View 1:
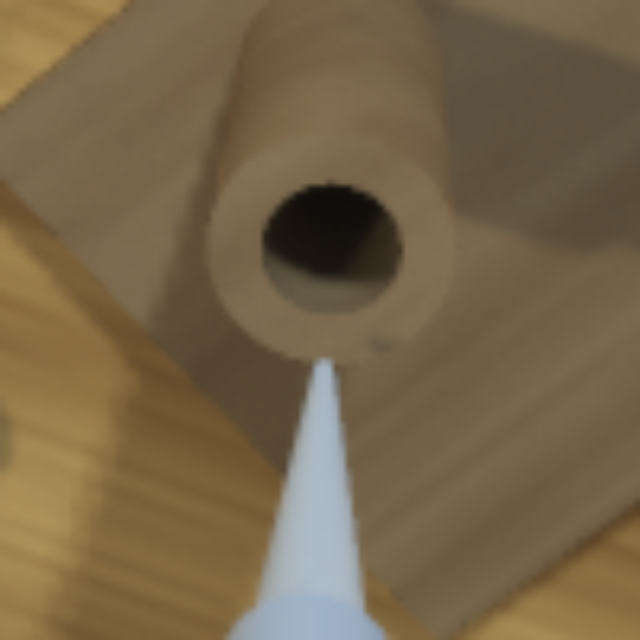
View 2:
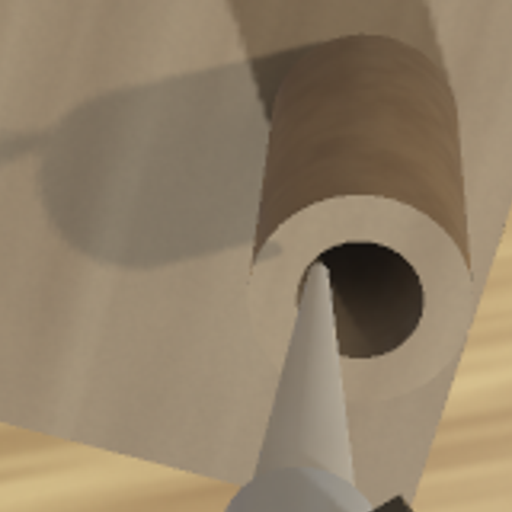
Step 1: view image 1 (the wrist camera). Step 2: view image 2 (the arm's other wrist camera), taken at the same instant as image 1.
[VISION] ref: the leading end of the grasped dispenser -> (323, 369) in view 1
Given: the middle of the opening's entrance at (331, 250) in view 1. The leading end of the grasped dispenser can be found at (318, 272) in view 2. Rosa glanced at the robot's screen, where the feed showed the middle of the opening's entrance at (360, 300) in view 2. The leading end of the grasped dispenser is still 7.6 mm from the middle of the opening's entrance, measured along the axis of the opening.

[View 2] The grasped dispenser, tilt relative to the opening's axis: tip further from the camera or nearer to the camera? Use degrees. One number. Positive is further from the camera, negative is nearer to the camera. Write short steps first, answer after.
If it were straight, the grasped dispenser would be seen about 23° from end-on
It's seen about 23° from end-on
Its tail end leans 23 - 23 = 0°
=> 0
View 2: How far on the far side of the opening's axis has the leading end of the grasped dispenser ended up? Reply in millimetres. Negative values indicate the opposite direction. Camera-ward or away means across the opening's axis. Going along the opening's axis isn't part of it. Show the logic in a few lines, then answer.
View 2: tip at (318, 272), opening at (360, 300)
View 1: tip at (323, 369), opening at (331, 250)
Let g be the gap along the axis, d the offset away from view 2's camera, and s the offset to the right in view 2
s ≈ -3.6 mm
In view 2 it looks -2.2 mm out along the axis: 0.4 g + 0.91 d + 0.02 s = -2.2
In view 1 it looks 9.1 mm out along the axis: 0.37 g - 0.77 d - 0.51 s = 9.1
Solving: g = 7.7 mm, d = -5.7 mm
=> -5.7
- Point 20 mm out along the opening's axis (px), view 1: (325, 354)
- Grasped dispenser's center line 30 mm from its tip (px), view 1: (312, 559)
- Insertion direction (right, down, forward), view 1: [0.00, -0.35, 0.94]
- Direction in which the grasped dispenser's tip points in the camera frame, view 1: [0.00, -0.35, 0.94]
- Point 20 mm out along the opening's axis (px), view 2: (357, 404)
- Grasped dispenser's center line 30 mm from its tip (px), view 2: (306, 440)
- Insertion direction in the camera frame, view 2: [0.01, -0.30, 0.95]
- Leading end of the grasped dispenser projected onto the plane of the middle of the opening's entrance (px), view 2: (321, 237)
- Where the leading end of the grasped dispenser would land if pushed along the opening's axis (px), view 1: (325, 329)
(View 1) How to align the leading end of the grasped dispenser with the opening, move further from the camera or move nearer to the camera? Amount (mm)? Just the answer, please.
Nearer, 6.7 mm
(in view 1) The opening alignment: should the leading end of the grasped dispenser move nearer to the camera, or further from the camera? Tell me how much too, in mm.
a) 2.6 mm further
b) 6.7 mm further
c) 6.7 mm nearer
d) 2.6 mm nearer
c
